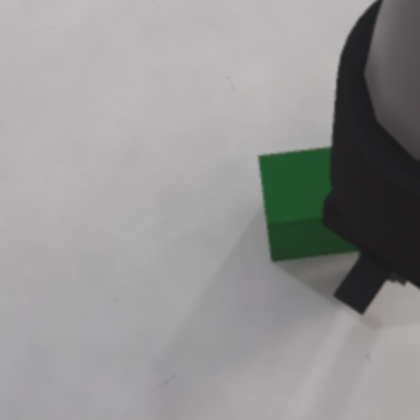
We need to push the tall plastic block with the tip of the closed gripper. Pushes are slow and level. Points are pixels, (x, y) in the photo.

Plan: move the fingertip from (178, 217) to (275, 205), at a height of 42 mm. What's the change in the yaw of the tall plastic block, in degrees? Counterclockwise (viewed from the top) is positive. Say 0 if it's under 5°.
0
